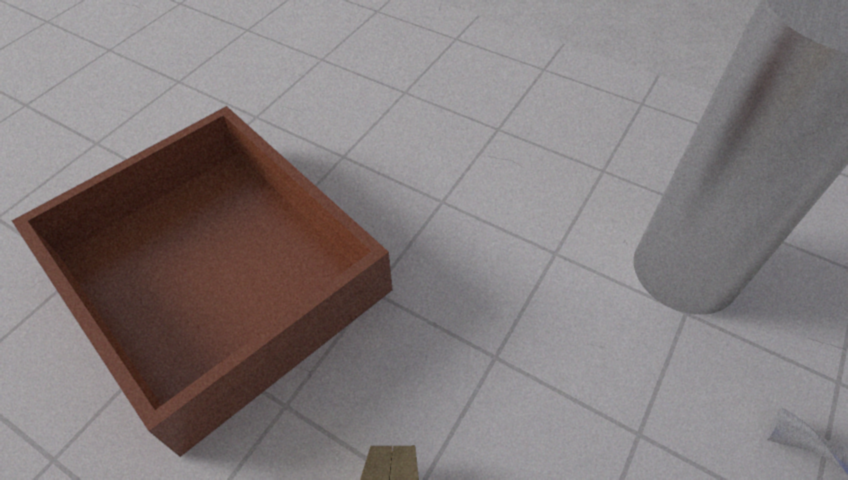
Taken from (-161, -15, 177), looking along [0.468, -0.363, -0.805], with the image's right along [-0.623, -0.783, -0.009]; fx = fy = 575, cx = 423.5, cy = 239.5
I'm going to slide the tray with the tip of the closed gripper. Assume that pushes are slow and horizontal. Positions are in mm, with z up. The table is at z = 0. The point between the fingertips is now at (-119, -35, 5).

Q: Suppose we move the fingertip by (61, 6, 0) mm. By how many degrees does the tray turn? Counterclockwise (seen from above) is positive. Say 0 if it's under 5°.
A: 0

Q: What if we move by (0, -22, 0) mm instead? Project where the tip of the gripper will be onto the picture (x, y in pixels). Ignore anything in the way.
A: (451, 417)
